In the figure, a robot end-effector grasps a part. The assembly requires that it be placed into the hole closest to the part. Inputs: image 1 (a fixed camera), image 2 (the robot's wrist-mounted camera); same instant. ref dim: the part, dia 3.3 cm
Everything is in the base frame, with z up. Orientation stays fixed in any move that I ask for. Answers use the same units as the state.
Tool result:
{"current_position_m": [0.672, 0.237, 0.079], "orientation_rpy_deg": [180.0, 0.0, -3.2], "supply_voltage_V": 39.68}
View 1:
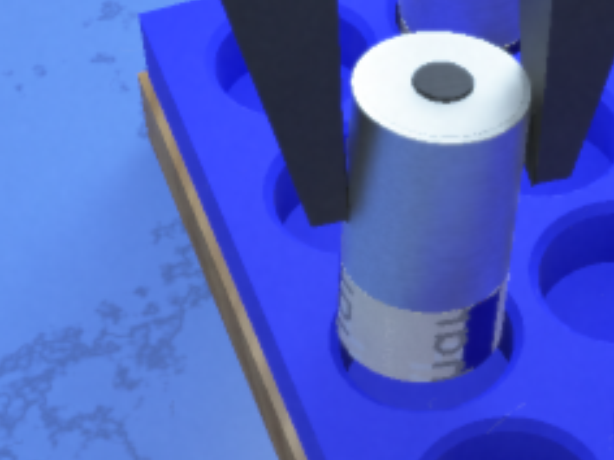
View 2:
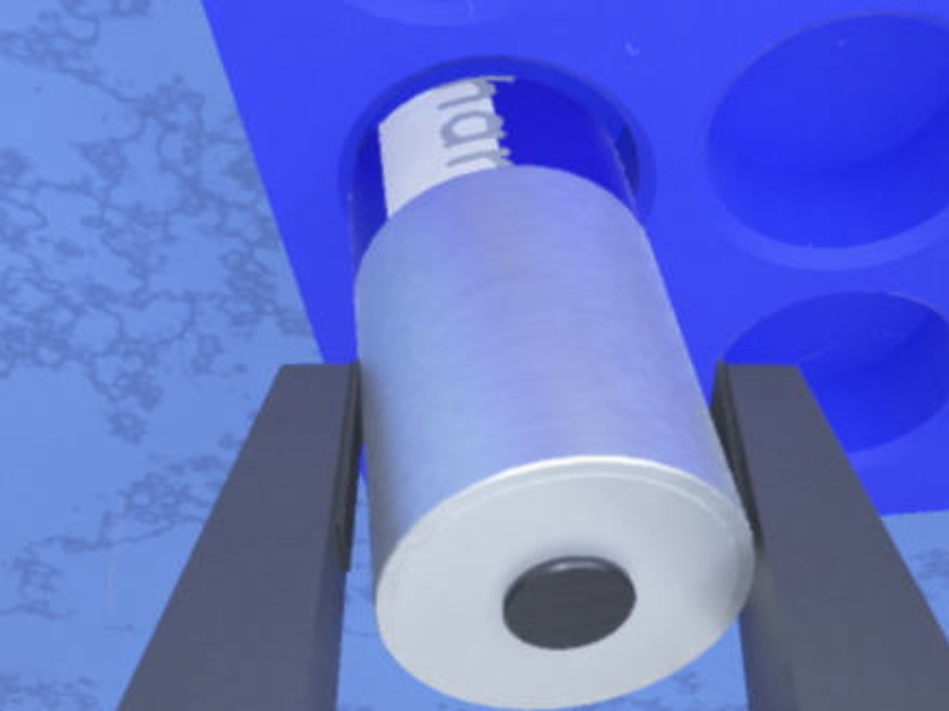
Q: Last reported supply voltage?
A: 39.68 V
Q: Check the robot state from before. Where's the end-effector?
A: [0.672, 0.237, 0.079]
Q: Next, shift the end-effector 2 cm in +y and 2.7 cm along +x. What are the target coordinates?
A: [0.699, 0.257, 0.079]
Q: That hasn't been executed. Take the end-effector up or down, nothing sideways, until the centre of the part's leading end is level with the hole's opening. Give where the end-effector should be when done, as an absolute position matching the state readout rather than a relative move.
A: [0.672, 0.237, 0.076]
